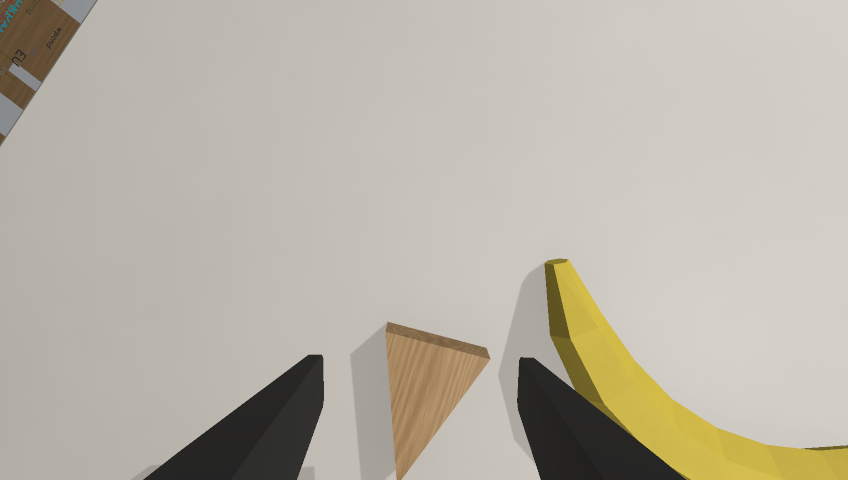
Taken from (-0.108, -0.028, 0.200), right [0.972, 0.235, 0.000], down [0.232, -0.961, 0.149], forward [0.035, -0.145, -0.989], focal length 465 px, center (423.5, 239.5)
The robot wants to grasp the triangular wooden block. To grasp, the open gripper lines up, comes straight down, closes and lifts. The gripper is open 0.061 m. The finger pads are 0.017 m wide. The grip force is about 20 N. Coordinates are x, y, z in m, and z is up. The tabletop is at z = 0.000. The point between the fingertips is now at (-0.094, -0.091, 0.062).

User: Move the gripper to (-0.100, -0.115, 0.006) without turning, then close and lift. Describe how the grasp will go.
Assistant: A finger hits the triangular wooden block on the way in.

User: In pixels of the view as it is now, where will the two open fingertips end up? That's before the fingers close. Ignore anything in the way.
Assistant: (326, 369) and (464, 371)

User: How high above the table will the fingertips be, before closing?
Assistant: 0.006 m
